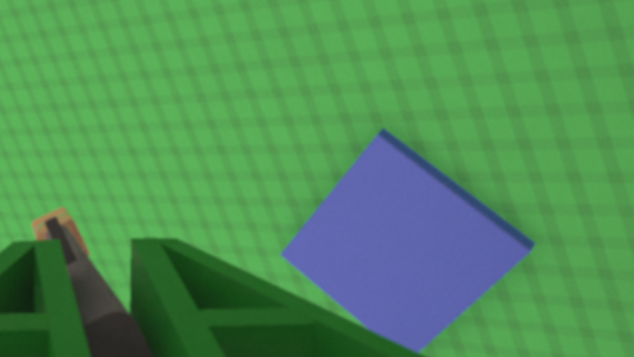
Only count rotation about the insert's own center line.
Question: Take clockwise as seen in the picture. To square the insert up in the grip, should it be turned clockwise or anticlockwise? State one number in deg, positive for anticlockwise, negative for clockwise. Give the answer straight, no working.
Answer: -25
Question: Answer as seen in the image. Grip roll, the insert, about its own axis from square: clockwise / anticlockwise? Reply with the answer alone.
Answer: Anticlockwise
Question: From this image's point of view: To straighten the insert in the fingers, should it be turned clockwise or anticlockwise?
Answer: Clockwise
